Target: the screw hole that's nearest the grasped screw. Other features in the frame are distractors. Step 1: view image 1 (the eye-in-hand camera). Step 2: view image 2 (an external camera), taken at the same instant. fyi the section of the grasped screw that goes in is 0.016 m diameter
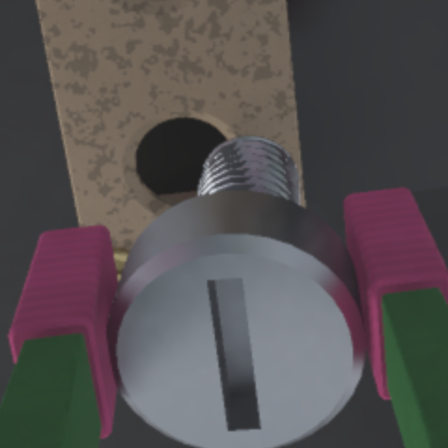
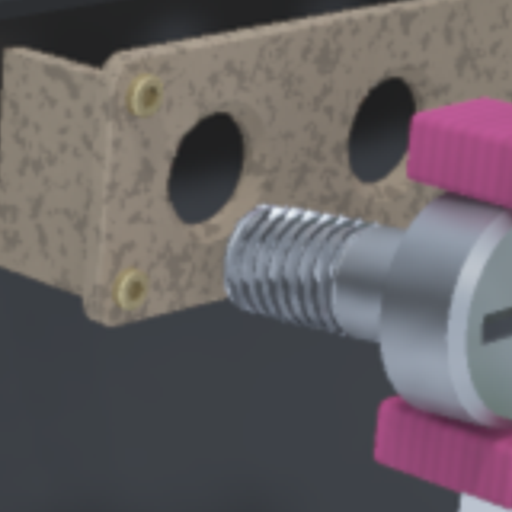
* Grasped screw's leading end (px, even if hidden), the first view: [250, 178]
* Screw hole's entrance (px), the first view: [184, 166]
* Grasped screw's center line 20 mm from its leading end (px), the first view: [244, 240]
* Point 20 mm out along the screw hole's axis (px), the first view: [183, 225]
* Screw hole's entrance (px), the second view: [218, 172]
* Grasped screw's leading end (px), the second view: [258, 258]
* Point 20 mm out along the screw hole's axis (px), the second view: [324, 205]
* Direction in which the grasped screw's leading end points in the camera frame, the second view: [-0.59, -0.24, 0.77]
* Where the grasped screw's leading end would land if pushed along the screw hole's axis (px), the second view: [214, 244]
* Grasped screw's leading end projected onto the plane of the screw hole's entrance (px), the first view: [247, 156]
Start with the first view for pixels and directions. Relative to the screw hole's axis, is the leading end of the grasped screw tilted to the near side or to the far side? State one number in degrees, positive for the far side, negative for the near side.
1
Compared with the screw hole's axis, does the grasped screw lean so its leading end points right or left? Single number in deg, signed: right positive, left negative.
5
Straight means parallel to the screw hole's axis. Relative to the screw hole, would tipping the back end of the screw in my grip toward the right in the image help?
Yes
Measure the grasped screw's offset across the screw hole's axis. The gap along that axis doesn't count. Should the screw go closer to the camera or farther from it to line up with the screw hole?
Farther
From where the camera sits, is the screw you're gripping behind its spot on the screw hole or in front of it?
In front
